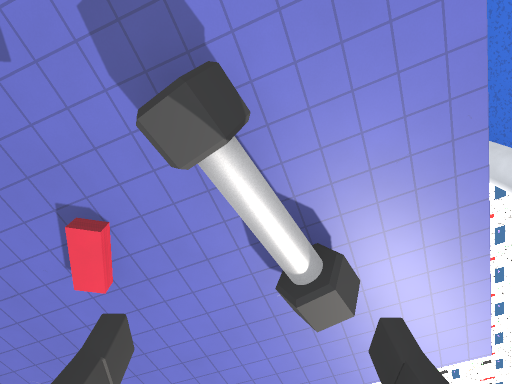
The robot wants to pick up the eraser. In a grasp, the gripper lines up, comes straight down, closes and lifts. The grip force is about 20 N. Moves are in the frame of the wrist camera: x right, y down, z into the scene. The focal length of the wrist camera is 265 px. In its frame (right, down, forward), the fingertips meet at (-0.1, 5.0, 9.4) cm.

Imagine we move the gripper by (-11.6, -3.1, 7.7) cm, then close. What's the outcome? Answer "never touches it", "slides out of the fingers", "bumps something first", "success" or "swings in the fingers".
success

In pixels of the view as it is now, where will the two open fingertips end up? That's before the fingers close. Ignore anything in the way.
(7, 220) and (143, 223)

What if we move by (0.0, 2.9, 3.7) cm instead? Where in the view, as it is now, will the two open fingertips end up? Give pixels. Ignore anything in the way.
(167, 351) and (340, 353)
